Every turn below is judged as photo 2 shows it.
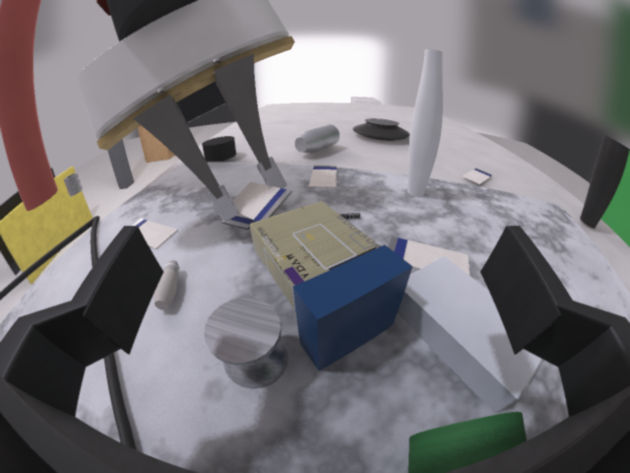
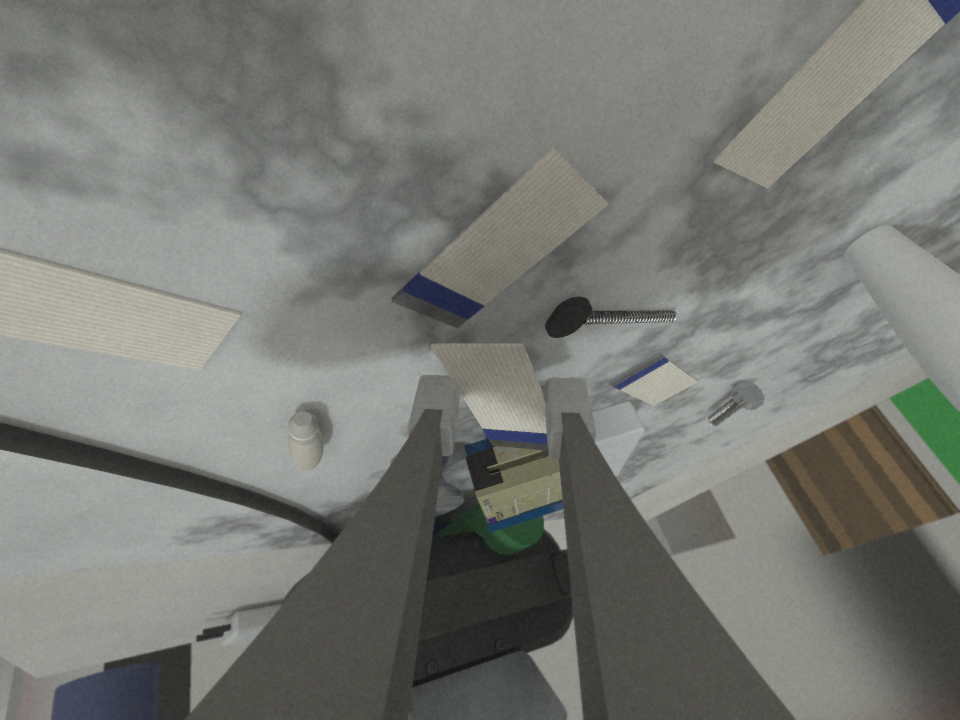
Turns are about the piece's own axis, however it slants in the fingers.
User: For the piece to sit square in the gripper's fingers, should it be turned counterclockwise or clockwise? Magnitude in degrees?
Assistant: 13° counterclockwise
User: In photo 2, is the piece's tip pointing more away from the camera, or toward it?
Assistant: Away
